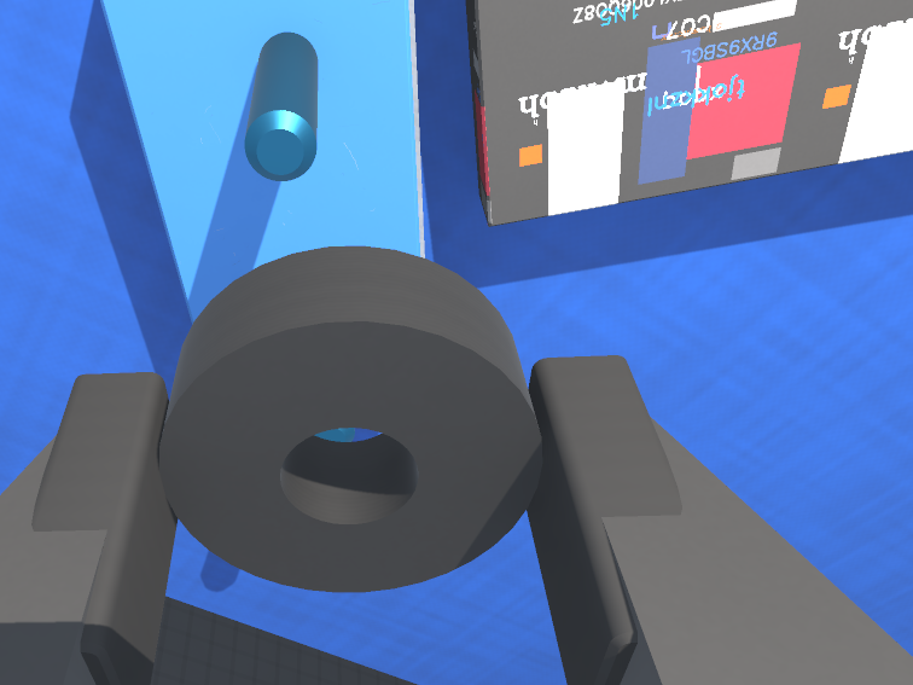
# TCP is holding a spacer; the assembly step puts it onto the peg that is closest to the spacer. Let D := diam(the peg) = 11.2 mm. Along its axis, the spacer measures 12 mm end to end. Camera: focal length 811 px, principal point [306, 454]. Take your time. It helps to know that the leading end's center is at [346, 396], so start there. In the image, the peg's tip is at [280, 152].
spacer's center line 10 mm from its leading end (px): [348, 466]
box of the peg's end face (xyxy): [256, 129, 303, 175]
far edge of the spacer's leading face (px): [337, 510]
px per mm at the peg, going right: 6.5
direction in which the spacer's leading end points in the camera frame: [0.02, -0.69, 0.72]

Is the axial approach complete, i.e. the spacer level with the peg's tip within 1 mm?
no
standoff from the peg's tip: 58.3 mm
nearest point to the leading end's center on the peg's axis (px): [257, 398]
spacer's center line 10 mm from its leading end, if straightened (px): [349, 466]
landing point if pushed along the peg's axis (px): [339, 150]

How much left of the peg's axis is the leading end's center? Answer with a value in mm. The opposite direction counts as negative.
-9.0

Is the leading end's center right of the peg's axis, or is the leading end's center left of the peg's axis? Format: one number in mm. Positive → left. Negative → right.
-9.0
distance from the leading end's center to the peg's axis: 9.0 mm
